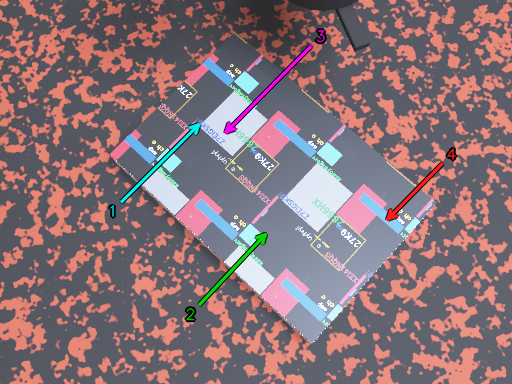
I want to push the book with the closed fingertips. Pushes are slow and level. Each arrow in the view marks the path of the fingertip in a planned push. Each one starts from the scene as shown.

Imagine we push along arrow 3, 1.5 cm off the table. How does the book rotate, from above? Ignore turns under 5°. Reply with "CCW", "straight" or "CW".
CCW

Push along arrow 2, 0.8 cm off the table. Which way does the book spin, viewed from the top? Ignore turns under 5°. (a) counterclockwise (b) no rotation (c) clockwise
a

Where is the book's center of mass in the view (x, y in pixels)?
(271, 182)
